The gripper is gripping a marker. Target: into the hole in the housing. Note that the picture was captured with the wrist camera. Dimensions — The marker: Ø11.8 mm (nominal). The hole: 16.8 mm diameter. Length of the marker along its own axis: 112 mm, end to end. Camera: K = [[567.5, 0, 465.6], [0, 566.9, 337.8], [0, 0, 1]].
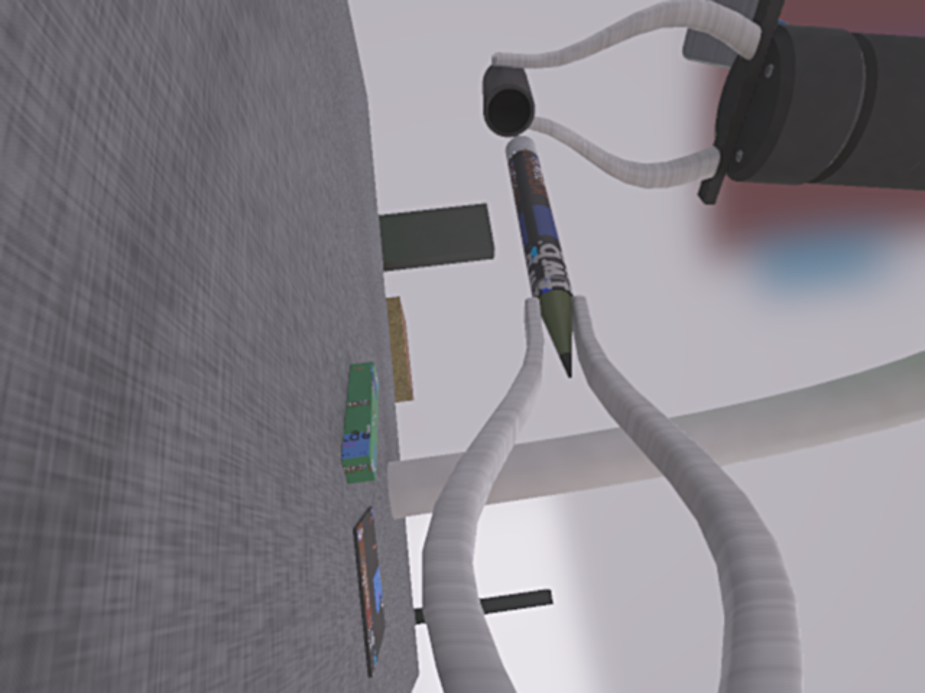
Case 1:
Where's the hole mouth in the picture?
(509, 111)
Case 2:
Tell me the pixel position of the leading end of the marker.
(520, 148)
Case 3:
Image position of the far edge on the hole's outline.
(512, 133)
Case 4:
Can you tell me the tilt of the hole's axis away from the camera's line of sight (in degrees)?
16 degrees
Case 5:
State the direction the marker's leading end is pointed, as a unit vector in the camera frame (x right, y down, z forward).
[-0.05, -0.74, 0.67]
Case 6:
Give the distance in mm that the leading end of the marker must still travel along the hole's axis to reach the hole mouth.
8.3 mm
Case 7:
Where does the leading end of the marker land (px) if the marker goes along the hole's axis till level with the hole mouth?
(518, 141)
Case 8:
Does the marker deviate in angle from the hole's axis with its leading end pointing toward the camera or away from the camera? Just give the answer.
toward
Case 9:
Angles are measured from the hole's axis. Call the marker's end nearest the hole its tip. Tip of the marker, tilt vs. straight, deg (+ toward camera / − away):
12°
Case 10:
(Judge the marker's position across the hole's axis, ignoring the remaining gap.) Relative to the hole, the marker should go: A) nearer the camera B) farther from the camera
A
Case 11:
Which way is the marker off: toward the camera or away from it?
Away from the camera, 12.1 mm.
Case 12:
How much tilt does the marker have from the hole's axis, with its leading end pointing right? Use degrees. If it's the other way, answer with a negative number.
-1
